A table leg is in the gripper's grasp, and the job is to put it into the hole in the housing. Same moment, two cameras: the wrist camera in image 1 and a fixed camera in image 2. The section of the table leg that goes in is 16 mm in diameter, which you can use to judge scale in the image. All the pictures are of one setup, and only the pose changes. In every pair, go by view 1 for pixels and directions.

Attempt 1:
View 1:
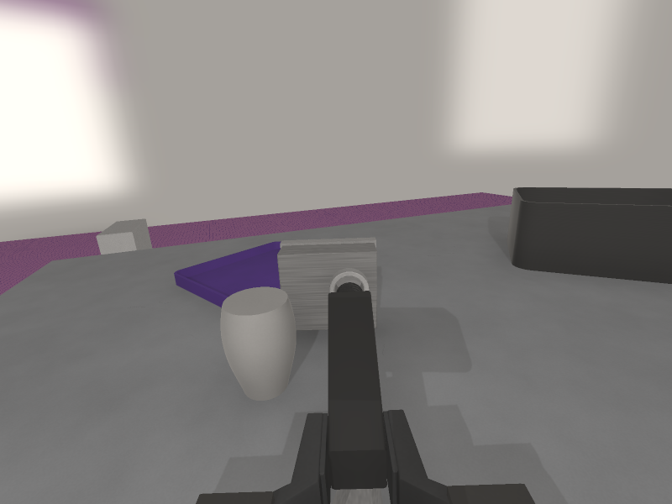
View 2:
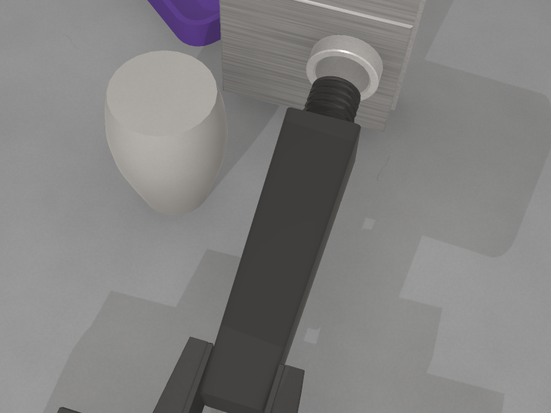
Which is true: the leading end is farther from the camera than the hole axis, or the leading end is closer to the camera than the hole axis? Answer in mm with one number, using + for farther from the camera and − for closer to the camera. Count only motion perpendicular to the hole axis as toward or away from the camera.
-0.6
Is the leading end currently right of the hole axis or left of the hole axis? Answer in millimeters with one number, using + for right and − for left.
0.0
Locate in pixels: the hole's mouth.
(349, 290)
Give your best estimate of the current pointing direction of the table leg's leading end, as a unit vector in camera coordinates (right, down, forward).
[0.01, -0.37, 0.93]

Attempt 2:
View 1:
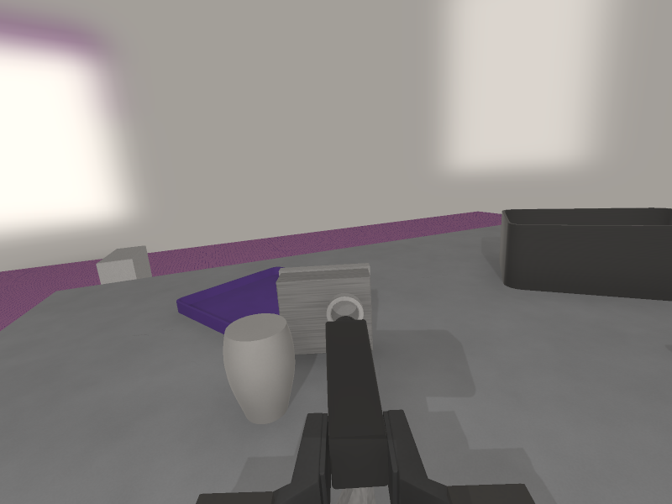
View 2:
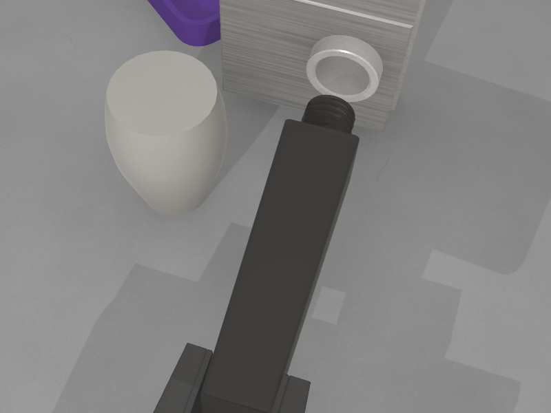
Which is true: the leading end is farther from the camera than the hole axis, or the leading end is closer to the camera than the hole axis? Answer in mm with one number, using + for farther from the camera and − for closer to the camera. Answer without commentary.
3.3
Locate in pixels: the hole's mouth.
(345, 314)
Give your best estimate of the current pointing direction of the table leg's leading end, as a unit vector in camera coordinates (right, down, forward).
[-0.01, -0.14, 0.99]

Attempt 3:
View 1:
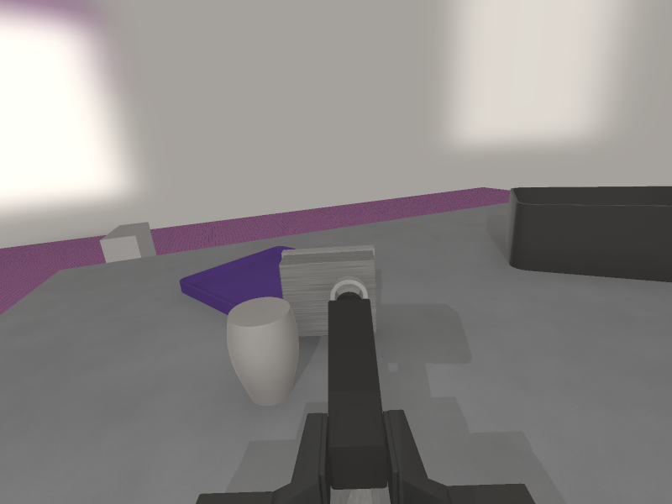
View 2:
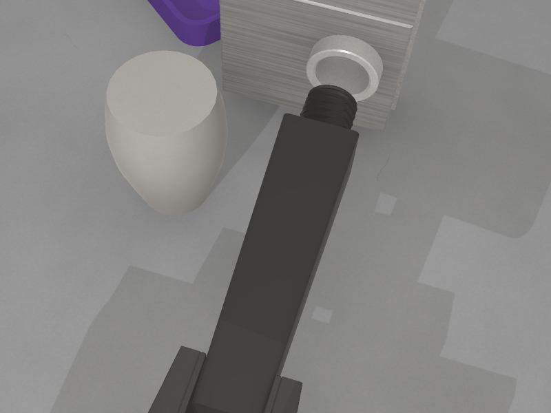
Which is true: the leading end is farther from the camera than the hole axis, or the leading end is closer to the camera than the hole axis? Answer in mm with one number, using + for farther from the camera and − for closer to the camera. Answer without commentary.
-2.1
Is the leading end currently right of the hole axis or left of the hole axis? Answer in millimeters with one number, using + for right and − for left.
-0.1
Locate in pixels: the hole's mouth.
(349, 297)
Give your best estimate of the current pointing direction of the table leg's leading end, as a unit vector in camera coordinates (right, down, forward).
[0.01, -0.31, 0.95]
